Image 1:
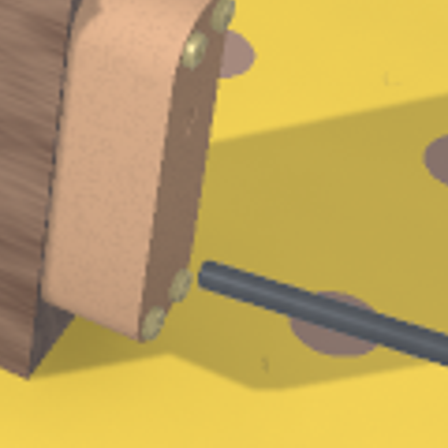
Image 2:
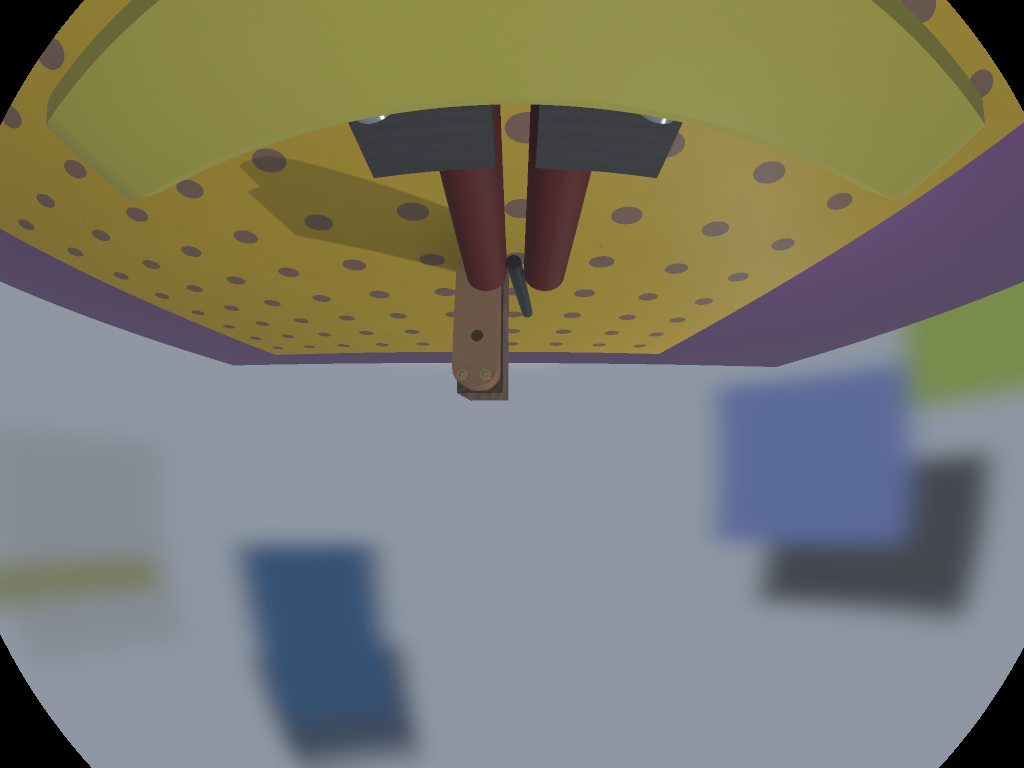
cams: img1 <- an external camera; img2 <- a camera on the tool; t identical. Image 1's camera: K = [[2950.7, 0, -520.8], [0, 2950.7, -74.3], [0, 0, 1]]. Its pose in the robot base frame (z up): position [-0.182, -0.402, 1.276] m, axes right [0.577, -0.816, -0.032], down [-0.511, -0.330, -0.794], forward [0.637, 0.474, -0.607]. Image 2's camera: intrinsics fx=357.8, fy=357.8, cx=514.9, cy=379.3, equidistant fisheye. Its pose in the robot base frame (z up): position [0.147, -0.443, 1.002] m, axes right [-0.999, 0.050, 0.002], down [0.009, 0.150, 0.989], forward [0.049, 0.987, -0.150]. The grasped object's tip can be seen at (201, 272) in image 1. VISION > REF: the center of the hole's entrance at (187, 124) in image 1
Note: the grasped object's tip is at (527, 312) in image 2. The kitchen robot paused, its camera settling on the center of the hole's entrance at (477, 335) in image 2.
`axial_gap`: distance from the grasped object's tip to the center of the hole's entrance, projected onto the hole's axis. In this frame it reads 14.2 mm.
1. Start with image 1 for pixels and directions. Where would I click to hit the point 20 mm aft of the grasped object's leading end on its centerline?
(326, 312)
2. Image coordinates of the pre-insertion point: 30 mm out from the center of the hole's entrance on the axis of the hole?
(364, 192)
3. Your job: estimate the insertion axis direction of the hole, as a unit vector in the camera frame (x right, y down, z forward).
[-0.82, -0.33, 0.47]
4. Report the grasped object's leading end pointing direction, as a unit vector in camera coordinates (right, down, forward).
[-0.84, -0.25, 0.48]
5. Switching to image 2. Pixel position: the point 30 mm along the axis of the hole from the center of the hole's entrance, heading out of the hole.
(465, 315)
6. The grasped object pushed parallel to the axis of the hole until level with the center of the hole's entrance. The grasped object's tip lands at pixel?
(527, 322)
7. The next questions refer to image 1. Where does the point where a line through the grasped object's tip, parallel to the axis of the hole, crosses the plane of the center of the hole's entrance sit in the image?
(118, 238)
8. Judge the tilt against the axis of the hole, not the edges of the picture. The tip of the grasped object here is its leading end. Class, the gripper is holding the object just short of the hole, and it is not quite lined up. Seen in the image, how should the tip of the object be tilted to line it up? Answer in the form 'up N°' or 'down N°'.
up 5°
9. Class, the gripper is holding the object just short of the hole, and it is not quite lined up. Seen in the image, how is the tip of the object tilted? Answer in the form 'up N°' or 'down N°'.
down 5°
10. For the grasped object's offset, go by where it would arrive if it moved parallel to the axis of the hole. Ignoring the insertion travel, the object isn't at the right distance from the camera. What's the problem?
It's too close to the camera.
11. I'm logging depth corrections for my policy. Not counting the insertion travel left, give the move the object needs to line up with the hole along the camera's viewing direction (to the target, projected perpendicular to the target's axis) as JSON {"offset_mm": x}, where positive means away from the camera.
{"offset_mm": 13.7}
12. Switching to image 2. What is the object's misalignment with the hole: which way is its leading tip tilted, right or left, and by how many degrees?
Right, 4 degrees
